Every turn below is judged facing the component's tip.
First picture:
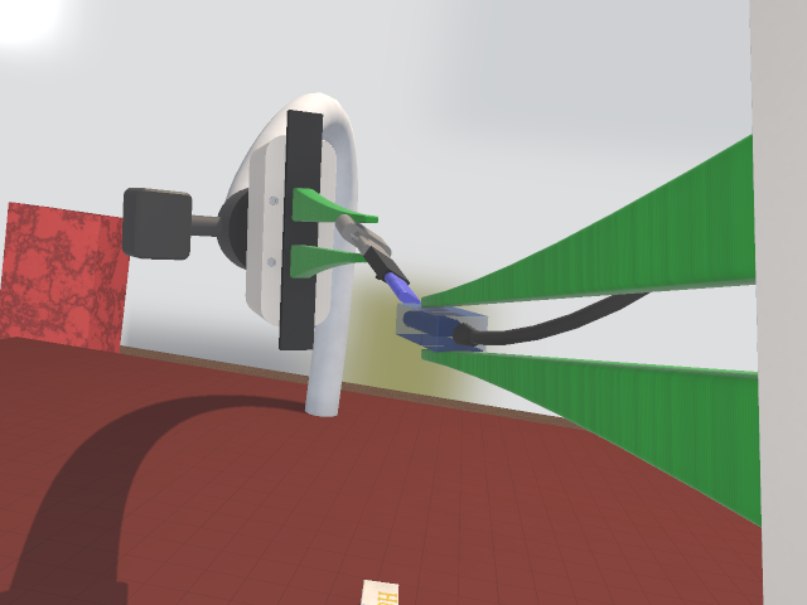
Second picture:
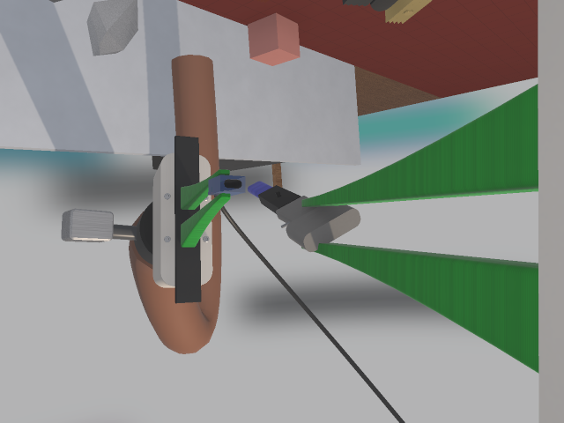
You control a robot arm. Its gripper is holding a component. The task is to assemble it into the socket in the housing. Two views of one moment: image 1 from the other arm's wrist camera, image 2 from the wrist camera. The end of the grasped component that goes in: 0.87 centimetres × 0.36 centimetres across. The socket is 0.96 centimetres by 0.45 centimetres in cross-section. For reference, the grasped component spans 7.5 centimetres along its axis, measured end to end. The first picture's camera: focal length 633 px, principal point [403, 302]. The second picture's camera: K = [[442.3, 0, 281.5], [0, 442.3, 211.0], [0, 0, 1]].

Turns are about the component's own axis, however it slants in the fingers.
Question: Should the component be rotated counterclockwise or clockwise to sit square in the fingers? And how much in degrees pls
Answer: counterclockwise, 30 degrees
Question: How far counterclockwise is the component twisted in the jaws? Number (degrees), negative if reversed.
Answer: -30
